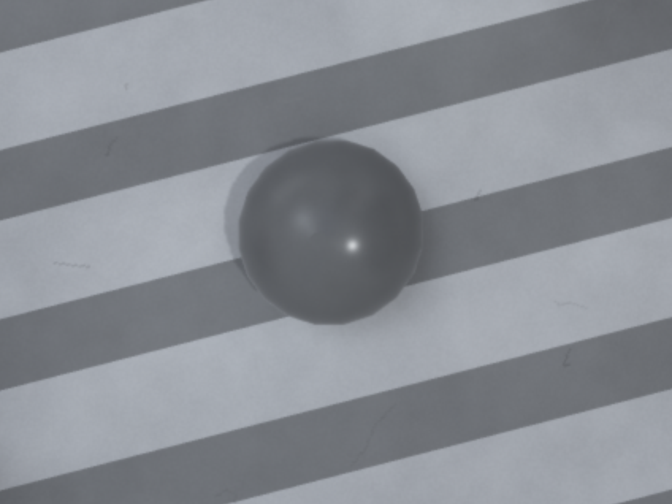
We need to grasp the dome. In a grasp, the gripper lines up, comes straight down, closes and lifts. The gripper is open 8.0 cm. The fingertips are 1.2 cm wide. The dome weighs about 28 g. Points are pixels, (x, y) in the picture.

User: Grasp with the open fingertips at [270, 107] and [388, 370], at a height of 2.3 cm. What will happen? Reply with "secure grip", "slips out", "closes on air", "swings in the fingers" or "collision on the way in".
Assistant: slips out
